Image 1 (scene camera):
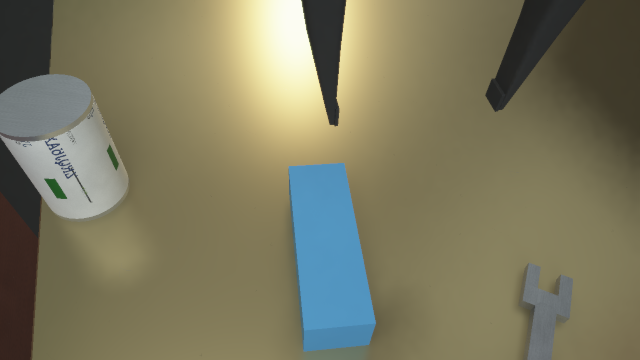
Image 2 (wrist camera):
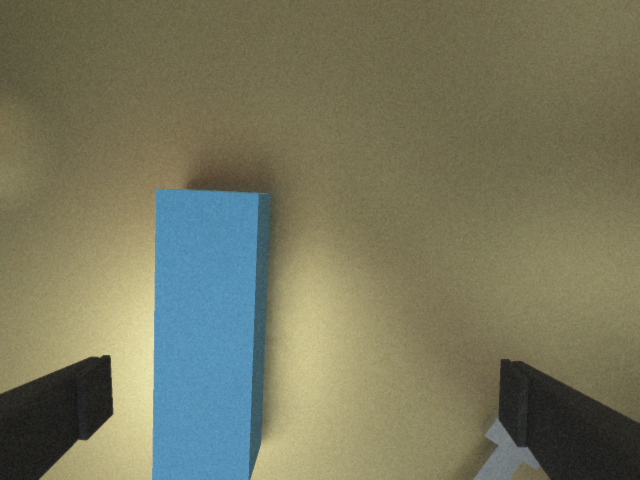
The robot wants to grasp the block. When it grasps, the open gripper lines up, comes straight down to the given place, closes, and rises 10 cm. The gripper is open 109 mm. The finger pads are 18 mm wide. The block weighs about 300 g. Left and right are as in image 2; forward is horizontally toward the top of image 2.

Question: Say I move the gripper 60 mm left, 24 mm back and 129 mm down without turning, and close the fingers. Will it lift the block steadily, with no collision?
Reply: Yes.

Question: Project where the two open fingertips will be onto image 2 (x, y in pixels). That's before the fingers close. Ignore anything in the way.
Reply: (116, 331) and (310, 333)

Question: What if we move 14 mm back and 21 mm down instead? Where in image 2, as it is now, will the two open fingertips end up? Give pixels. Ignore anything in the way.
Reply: (143, 400) and (474, 404)

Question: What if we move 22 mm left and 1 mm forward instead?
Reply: (39, 381) and (420, 385)
